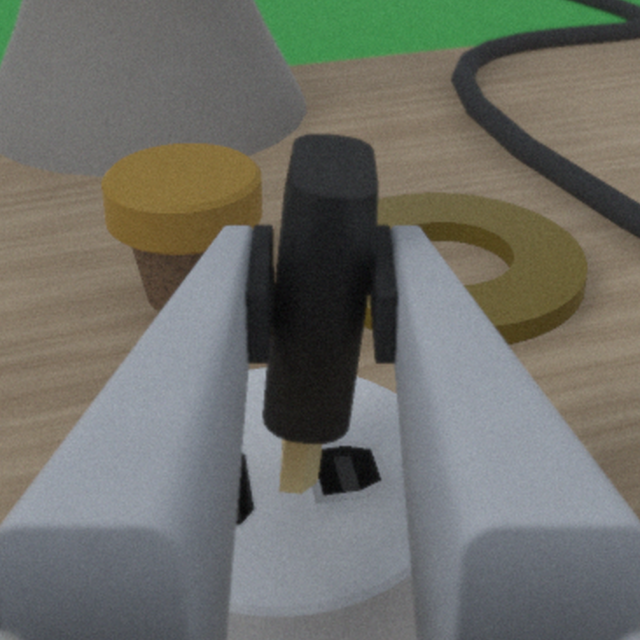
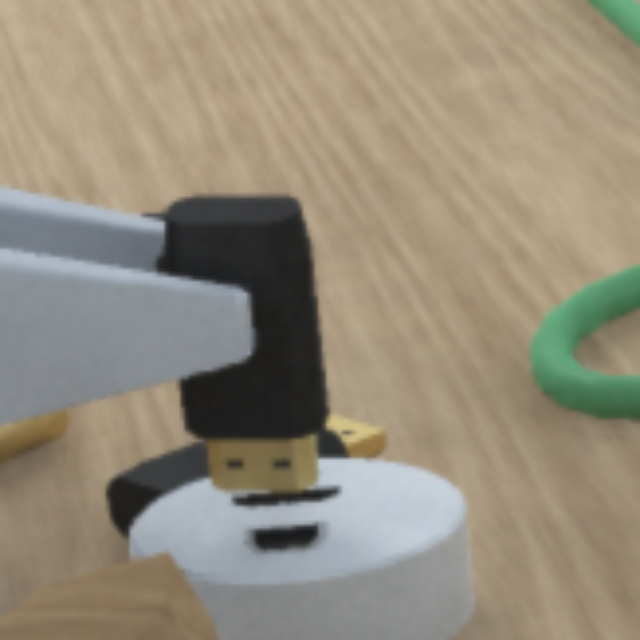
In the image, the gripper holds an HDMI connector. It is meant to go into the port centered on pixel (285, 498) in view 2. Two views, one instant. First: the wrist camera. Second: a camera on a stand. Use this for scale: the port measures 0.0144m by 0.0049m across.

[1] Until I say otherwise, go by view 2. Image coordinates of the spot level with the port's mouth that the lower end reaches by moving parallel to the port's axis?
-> [268, 521]

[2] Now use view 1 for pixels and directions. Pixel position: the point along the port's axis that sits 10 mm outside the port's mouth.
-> [227, 420]

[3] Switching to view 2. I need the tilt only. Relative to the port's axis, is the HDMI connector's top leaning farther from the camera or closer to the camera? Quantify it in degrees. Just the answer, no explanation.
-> 6° closer

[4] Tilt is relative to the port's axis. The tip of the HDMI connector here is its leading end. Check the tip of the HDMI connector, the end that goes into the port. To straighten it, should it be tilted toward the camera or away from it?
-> Toward the camera

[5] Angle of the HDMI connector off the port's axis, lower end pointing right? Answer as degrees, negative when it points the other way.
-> 0

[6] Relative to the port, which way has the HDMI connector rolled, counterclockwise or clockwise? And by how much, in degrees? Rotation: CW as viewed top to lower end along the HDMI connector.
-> 11° clockwise

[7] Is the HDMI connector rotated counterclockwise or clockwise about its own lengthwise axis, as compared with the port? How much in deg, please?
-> 11° clockwise

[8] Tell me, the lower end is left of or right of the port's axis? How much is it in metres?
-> 0.003 m left

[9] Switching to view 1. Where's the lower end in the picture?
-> [299, 455]

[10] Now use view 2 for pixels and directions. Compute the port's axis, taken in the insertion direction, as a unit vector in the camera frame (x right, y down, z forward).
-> [0.04, 0.93, 0.37]

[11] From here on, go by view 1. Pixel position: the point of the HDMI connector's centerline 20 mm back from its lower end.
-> [315, 318]

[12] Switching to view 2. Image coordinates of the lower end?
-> [264, 485]

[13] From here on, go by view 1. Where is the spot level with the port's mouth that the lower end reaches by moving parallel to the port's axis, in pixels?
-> [299, 487]

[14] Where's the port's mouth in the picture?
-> [230, 483]

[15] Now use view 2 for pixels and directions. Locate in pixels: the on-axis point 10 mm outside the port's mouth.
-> [278, 428]

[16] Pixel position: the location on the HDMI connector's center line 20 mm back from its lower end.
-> [248, 348]

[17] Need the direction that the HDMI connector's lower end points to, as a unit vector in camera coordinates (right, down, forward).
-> [0.02, 0.88, 0.47]

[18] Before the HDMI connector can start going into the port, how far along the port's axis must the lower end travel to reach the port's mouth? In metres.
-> 0.005 m

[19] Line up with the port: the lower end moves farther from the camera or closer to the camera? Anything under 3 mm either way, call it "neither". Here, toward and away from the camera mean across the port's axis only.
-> Farther

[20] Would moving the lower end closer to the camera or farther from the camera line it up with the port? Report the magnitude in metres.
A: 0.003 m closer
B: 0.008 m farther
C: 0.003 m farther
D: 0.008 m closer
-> B
